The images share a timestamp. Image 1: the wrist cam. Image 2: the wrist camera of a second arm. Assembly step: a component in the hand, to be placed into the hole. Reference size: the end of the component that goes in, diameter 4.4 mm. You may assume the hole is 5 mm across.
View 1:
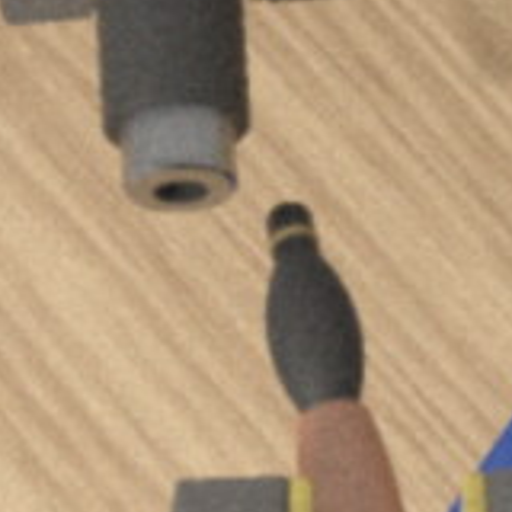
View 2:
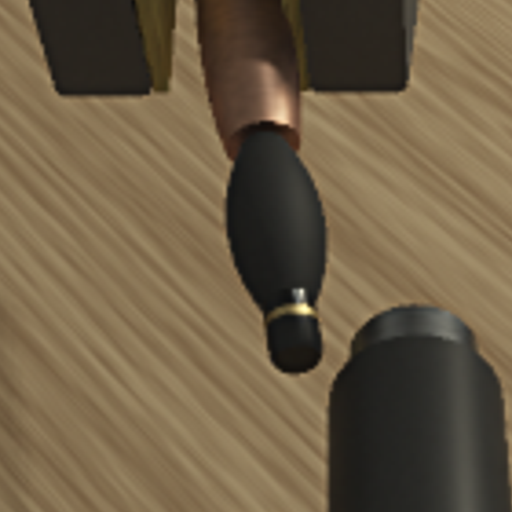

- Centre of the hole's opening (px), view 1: (180, 192)
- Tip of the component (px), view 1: (287, 215)
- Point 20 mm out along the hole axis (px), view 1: (193, 413)
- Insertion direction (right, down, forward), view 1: [-0.07, -0.99, 0.15]
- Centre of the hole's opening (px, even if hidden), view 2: (414, 355)
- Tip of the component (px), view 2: (297, 360)
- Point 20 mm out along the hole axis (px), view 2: (408, 206)
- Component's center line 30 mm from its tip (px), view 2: (251, 72)
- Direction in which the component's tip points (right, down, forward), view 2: [0.15, 0.88, -0.45]
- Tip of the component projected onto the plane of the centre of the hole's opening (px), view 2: (297, 378)
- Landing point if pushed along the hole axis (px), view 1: (286, 191)

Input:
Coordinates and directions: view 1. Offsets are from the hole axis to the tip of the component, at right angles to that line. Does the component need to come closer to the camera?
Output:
Yes.

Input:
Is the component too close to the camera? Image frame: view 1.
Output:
No.

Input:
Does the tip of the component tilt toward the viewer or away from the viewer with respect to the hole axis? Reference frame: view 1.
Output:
Away

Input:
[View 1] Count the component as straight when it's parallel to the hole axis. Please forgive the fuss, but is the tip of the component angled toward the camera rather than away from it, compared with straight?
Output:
No

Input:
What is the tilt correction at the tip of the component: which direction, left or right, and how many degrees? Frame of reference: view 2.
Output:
Left, 8°

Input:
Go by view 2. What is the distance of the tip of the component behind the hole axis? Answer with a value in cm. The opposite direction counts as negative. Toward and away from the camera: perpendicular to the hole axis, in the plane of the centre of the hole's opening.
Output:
0.22

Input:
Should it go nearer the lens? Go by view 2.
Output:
Yes
